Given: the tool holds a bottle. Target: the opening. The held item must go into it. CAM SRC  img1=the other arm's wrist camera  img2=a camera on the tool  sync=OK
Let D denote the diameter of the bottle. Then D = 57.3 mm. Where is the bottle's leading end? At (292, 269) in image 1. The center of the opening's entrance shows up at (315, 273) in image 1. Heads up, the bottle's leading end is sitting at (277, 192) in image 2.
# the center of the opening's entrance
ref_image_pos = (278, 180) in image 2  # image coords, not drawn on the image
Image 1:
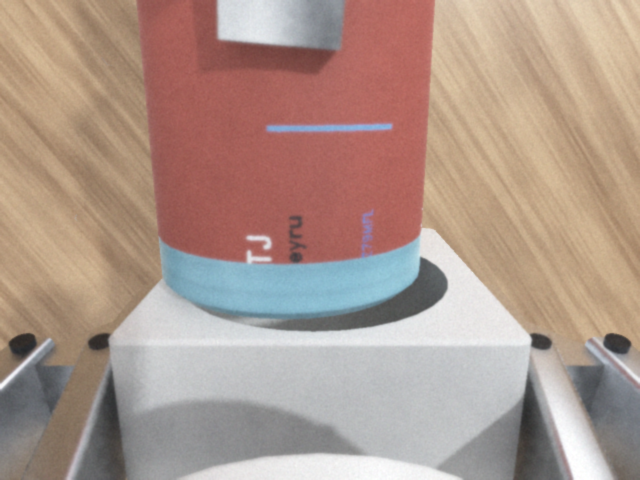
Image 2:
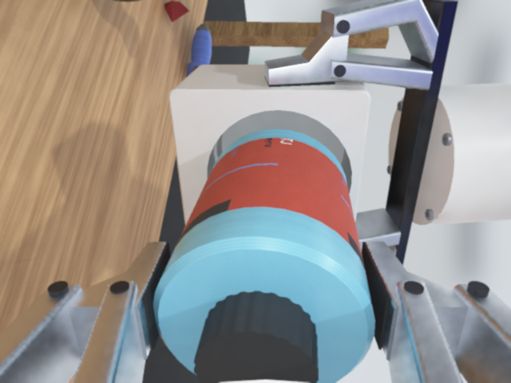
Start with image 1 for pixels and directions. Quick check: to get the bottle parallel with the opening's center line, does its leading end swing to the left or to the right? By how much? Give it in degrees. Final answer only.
0°
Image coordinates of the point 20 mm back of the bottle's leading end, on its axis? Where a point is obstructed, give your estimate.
(291, 184)
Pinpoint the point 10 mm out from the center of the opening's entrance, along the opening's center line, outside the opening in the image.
(315, 231)
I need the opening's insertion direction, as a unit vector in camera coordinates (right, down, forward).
[0.00, 0.96, 0.27]
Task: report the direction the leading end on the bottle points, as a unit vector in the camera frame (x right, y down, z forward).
[0.00, 0.96, 0.27]
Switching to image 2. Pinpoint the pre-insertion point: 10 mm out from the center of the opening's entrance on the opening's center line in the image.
(276, 192)
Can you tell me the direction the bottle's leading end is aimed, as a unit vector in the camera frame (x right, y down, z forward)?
[0.11, -0.48, 0.87]
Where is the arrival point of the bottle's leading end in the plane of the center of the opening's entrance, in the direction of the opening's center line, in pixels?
(277, 191)
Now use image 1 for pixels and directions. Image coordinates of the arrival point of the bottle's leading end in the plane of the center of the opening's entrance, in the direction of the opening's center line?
(292, 272)
